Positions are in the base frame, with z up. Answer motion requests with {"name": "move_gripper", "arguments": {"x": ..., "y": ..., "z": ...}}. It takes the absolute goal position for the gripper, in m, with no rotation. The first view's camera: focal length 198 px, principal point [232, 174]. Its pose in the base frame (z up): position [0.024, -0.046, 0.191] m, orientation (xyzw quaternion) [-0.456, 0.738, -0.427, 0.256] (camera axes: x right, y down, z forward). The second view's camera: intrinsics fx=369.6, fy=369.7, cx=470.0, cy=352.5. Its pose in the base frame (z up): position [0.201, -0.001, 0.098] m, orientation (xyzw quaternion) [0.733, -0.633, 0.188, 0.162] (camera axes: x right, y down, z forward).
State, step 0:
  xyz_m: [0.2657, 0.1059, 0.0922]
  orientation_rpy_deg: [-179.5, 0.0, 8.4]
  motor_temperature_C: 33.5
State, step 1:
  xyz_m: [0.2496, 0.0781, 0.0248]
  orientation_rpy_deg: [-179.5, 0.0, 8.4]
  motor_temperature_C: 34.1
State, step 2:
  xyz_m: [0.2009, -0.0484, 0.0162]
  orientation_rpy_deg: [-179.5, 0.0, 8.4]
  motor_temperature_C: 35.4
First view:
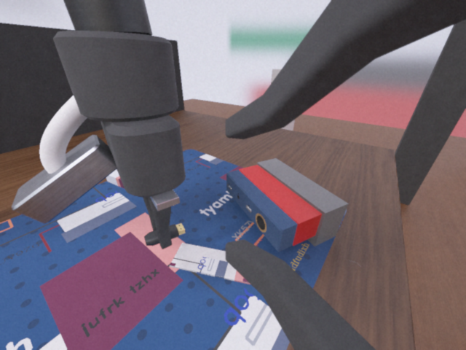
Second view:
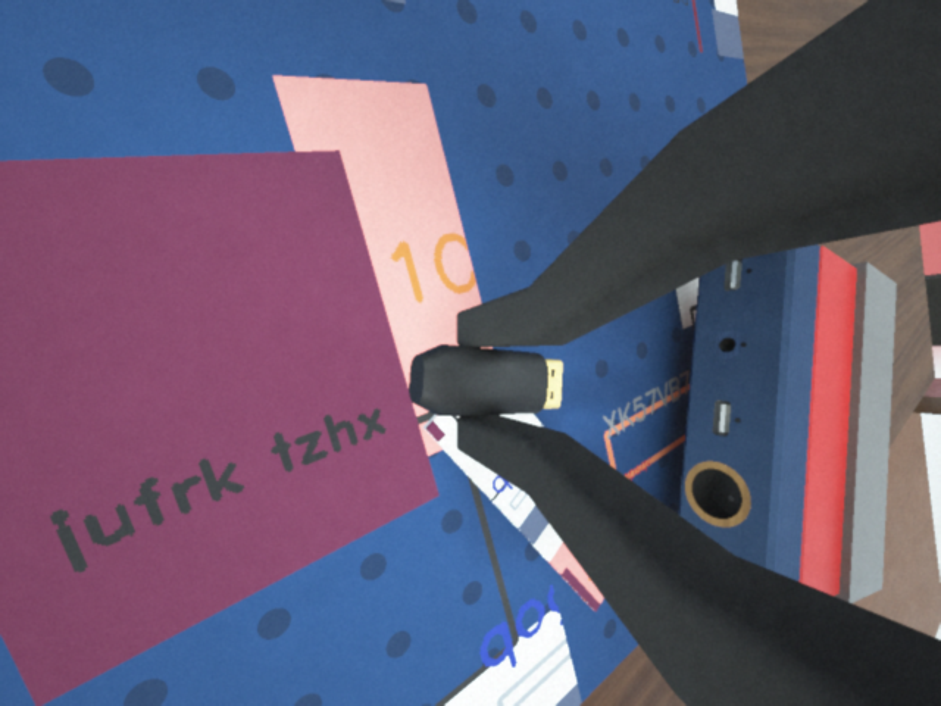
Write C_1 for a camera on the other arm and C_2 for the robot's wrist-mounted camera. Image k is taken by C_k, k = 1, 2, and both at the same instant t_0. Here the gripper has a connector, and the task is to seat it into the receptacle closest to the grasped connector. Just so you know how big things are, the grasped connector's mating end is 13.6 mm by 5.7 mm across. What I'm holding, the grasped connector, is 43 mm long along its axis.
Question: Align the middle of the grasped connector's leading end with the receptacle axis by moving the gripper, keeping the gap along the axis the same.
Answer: {"name": "move_gripper", "arguments": {"x": 0.1966, "y": -0.0484, "z": 0.0161}}
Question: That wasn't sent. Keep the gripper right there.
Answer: {"name": "move_gripper", "arguments": {"x": 0.2009, "y": -0.0484, "z": 0.0162}}
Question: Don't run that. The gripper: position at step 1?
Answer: [0.2496, 0.0781, 0.0248]
